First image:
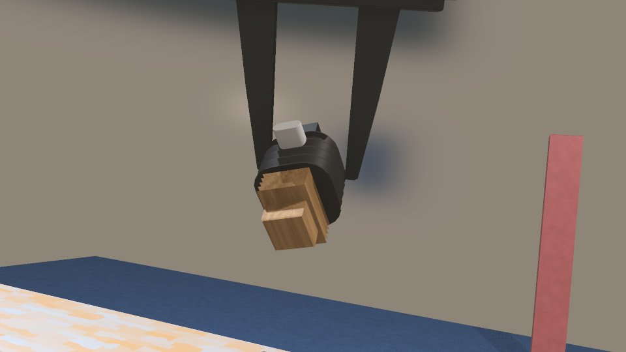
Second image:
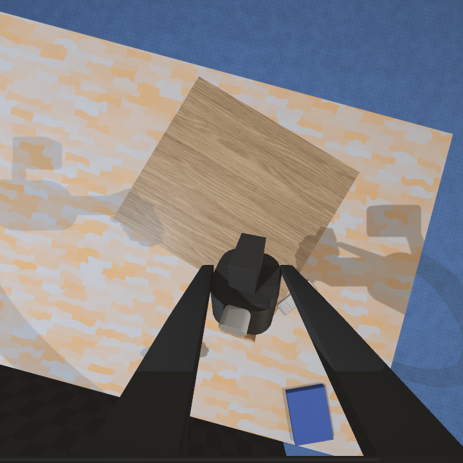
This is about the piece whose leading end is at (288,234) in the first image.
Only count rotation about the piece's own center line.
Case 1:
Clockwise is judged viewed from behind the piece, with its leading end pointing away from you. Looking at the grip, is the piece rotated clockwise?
Yes

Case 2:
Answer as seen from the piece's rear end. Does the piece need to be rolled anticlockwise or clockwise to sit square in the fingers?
Anticlockwise

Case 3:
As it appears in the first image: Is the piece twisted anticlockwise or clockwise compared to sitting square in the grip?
Anticlockwise

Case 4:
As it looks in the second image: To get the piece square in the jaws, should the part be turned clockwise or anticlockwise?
Anticlockwise

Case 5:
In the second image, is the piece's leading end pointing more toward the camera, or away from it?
Away
